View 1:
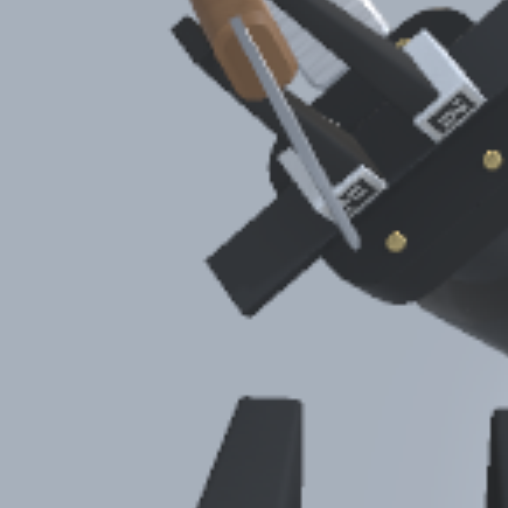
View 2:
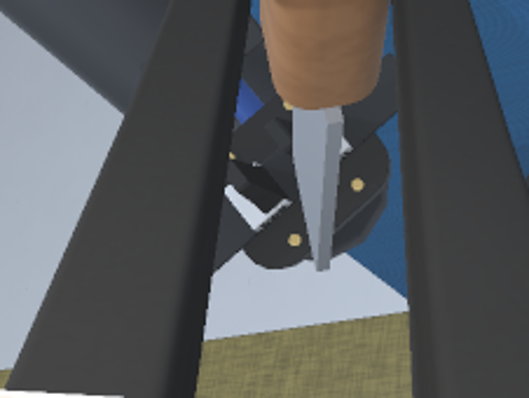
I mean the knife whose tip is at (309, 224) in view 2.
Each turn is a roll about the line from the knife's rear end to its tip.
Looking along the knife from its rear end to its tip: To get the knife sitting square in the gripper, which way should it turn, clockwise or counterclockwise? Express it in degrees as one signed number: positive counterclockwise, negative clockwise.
-14

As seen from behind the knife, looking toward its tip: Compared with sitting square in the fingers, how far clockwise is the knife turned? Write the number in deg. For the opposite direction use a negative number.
-14

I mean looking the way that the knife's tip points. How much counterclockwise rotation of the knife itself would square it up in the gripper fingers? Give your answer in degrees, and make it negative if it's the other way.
-14

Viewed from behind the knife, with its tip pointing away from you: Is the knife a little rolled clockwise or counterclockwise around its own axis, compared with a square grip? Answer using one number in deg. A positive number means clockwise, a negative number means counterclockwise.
-14
